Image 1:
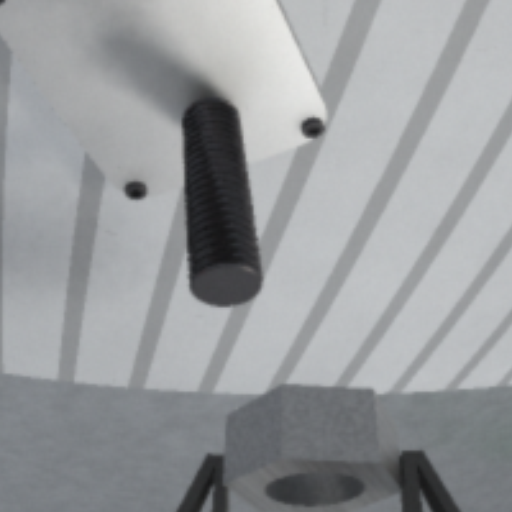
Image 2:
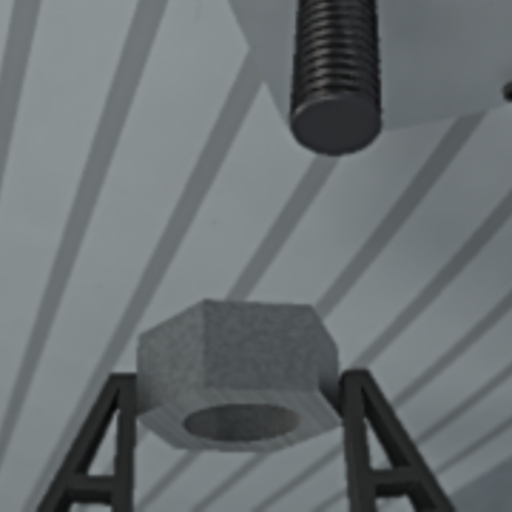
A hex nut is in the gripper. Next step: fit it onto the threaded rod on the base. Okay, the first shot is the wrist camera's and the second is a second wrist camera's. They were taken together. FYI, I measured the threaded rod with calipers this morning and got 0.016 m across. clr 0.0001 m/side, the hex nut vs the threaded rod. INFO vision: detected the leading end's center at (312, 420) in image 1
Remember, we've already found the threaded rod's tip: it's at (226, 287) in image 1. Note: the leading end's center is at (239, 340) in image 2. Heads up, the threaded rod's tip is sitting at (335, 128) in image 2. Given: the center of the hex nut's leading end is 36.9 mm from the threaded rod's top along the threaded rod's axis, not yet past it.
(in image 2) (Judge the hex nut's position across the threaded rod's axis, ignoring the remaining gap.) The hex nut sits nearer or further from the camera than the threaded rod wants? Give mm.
Further, 8.3 mm.

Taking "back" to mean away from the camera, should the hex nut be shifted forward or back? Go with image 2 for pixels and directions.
forward

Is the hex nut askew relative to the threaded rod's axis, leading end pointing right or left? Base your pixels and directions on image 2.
Left

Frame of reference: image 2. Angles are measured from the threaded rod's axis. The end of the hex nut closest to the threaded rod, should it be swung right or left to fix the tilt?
It should be swung right.

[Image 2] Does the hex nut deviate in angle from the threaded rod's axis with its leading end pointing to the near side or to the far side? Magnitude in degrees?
2° to the near side

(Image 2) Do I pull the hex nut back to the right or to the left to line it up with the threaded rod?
right

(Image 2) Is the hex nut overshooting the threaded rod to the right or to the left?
left
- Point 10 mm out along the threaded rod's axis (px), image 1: (230, 327)
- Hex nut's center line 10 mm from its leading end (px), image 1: (314, 471)
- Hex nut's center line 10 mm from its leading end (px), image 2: (241, 401)
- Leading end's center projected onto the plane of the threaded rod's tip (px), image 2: (260, 156)
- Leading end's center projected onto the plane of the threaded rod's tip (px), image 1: (284, 258)
